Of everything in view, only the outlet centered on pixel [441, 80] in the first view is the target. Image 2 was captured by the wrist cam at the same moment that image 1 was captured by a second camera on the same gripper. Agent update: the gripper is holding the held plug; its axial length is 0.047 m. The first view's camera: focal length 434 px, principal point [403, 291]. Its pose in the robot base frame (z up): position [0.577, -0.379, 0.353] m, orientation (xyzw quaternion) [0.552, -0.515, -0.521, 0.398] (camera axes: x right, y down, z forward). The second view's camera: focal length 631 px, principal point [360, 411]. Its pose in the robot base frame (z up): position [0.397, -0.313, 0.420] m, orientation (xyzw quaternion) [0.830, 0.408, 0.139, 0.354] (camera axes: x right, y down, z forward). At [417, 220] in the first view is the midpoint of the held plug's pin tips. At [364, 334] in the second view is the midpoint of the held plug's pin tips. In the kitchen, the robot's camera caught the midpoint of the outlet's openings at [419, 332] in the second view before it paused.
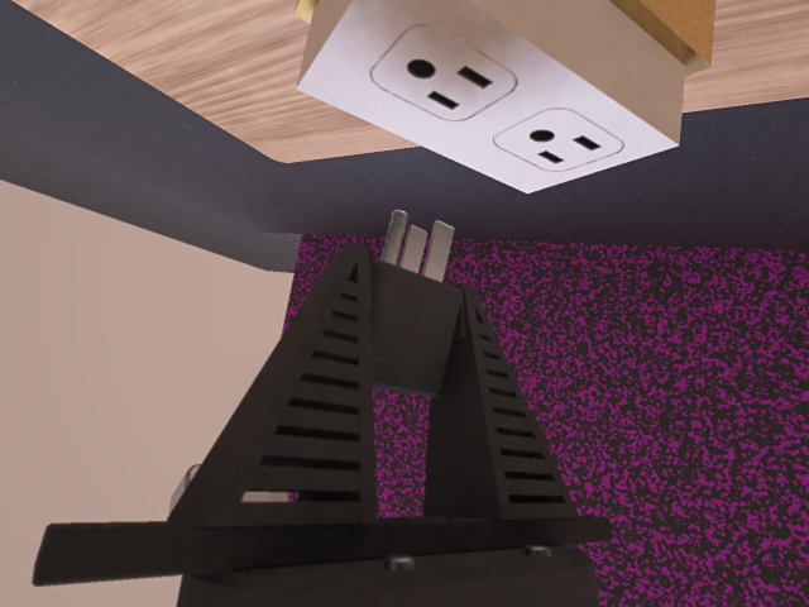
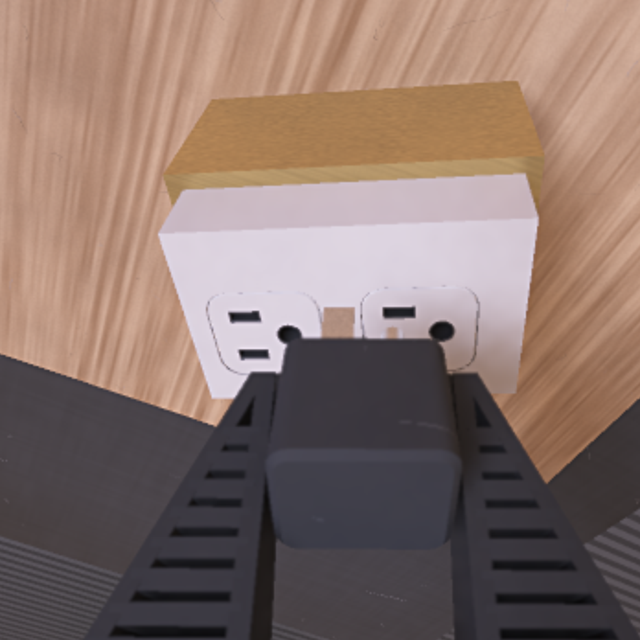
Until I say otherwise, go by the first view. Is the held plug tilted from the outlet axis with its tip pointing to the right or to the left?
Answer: right
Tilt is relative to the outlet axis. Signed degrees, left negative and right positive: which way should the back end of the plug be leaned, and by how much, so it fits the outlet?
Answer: +4°
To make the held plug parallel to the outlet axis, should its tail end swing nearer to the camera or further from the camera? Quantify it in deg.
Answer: 1 deg nearer
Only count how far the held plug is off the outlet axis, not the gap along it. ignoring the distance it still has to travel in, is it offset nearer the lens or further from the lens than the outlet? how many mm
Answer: further from the lens, 23.9 mm
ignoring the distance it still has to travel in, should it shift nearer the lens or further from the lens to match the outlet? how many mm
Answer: nearer the lens, 23.9 mm
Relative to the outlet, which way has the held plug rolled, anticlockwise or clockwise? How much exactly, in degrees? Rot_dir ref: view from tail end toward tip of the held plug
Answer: 4 deg clockwise
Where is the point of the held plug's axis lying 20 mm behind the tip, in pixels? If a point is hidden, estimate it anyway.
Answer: [400, 287]
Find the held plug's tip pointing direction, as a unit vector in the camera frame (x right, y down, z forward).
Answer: [0.24, -0.96, 0.12]
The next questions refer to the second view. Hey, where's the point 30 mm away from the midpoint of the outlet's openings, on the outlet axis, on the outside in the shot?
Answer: [420, 412]
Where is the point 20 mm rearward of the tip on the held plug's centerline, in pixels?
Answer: [364, 395]
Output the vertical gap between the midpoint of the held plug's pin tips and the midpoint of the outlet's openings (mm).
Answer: 27.7
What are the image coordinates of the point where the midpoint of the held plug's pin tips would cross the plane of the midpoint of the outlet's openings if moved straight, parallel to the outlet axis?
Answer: [370, 264]
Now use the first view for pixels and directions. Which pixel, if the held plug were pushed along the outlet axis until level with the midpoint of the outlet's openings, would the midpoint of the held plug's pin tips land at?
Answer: [432, 130]
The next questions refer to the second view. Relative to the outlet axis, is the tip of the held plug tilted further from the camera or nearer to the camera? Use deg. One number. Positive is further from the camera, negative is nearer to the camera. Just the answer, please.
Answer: 3
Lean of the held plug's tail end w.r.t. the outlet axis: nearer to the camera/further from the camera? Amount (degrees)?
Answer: 3 deg nearer
